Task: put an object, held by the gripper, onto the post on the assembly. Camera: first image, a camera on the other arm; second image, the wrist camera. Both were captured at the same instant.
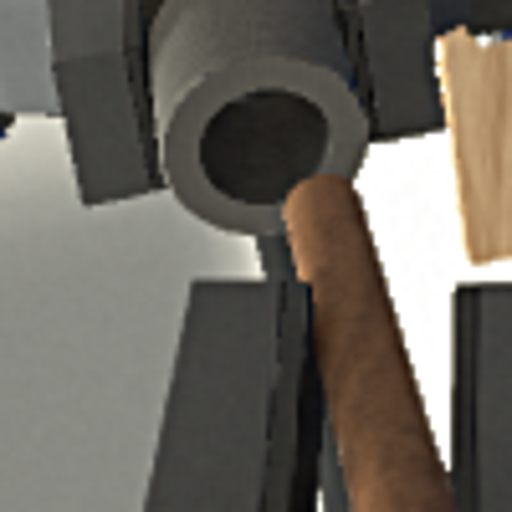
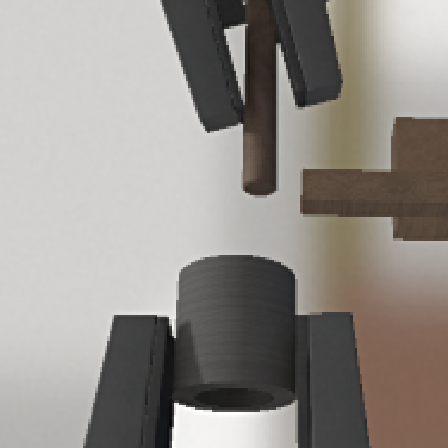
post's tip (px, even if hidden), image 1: (323, 205)
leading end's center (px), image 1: (266, 147)
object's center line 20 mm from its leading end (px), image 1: (244, 51)
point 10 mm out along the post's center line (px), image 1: (307, 145)
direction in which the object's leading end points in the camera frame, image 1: [0.23, 0.43, -0.87]
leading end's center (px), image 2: (237, 277)
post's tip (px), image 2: (259, 189)
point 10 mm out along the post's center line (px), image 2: (259, 238)
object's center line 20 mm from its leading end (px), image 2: (234, 396)
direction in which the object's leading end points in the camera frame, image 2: [-0.01, -0.88, 0.47]
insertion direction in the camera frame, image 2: [-0.01, -0.88, 0.47]
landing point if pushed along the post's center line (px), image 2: (240, 176)
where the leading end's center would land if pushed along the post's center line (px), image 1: (292, 263)
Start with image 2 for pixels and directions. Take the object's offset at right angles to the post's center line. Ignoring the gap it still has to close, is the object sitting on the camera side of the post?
Yes
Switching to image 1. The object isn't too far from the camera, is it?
Yes, it is.
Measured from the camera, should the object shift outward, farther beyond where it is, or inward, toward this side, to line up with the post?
Inward
